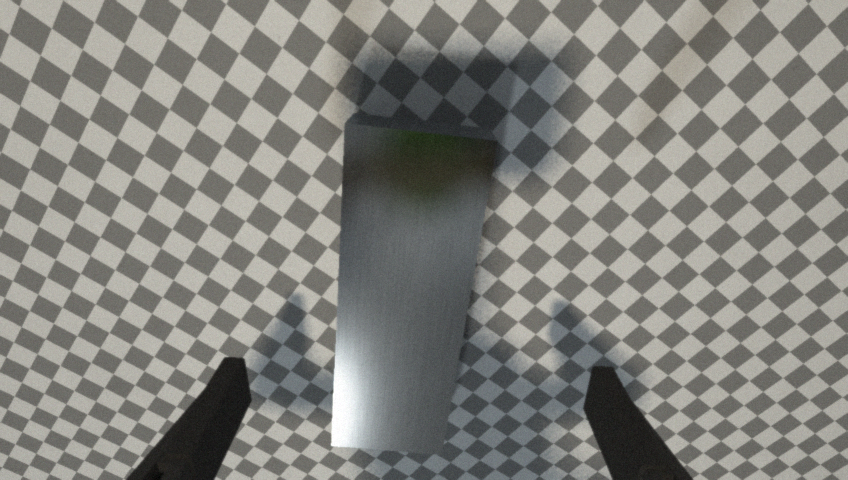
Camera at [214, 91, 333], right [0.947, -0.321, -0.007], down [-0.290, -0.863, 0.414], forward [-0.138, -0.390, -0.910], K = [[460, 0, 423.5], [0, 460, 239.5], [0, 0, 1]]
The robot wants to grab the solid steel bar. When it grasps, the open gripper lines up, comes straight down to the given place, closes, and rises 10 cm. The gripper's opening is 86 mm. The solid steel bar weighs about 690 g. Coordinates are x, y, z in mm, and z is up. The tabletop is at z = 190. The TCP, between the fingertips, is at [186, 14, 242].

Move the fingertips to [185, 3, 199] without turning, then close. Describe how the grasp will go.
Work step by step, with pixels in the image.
Open fingertips: [303, 320] and [550, 326]
Their height above the table: 9 mm
Way in: clear.
The fingers overlap it by 8 mm from their tips.
Width at the pads: 41 mm
Once gripped, the pads press on it head-on.
Weight: about 690 g
Center of mass: [402, 303], 8 mm horizontally from the middle of where it's gripped
The pads can hold that.
Answer: It's held firmly, and lifts cleanly.
